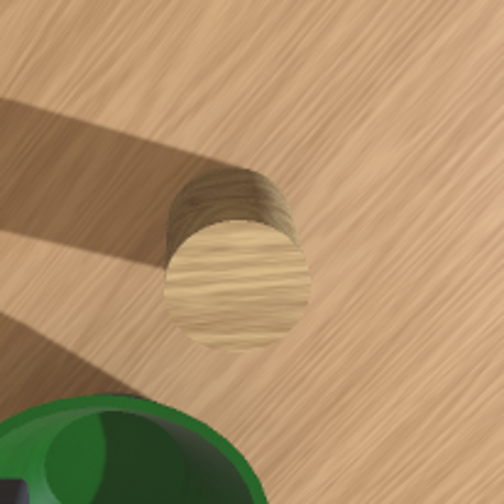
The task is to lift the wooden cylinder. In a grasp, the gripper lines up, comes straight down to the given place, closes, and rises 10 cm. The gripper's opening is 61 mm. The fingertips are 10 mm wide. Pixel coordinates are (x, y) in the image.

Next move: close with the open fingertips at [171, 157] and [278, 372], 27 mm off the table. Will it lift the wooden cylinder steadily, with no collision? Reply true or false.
true
